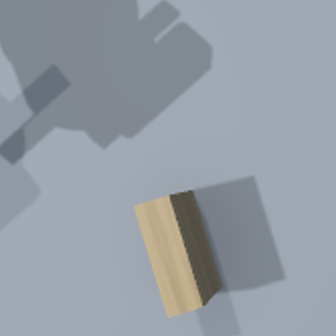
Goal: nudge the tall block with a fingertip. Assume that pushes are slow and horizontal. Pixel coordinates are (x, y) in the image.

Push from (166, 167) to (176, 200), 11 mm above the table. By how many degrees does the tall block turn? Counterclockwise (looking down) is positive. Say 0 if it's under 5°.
0

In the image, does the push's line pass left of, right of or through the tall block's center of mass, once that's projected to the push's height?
Through it

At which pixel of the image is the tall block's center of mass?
(181, 249)
